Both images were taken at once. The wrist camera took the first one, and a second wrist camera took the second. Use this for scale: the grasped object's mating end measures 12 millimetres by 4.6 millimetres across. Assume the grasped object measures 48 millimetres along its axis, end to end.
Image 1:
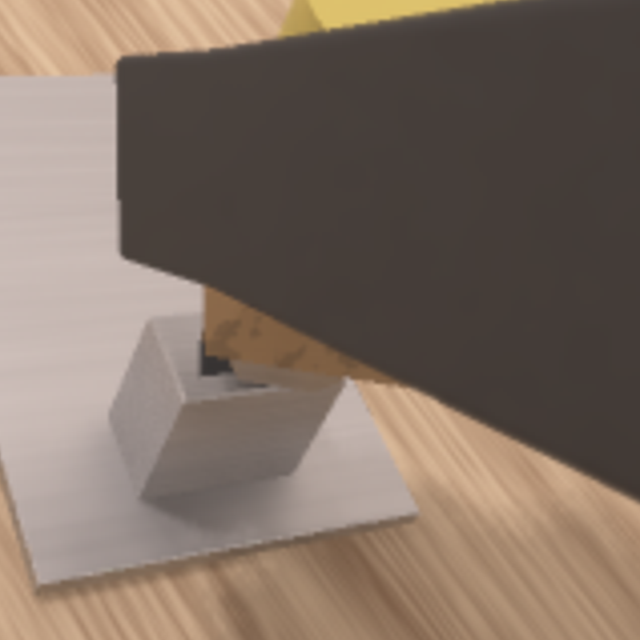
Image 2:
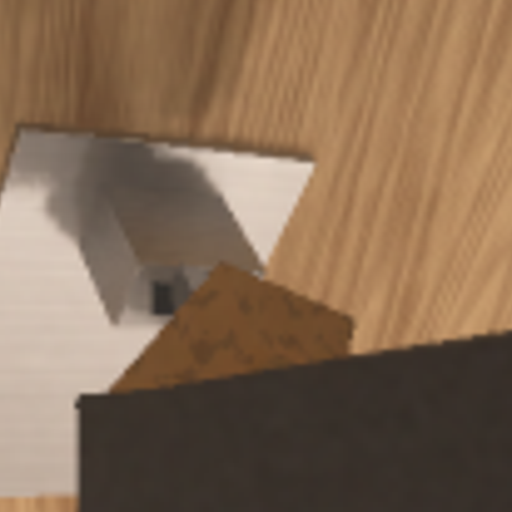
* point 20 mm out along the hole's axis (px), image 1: (312,220)
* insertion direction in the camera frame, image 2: [-0.35, -0.75, 0.57]
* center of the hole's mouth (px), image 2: (191,300)
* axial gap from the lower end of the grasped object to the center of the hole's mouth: 0.6 mm
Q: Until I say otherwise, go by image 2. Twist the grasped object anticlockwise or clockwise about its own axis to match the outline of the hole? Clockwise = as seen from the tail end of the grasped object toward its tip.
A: anticlockwise
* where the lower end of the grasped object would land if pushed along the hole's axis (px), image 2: (194,276)
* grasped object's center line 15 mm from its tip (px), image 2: (236,357)
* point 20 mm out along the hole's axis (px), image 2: (244,406)
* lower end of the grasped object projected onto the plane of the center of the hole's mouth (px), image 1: (273,377)
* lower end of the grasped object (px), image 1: (274,374)
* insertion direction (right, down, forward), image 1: [-0.33, 0.72, 0.62]
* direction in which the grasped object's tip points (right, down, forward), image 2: [-0.35, -0.75, 0.57]
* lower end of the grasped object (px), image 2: (196,279)
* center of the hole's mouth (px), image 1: (249,347)
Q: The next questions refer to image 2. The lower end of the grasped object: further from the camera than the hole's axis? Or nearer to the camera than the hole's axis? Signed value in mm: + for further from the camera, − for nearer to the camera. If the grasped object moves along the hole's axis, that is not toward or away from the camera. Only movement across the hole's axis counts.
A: -3.9
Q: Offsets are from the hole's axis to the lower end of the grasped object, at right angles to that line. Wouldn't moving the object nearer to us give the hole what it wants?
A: No
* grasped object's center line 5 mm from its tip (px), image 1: (290,344)
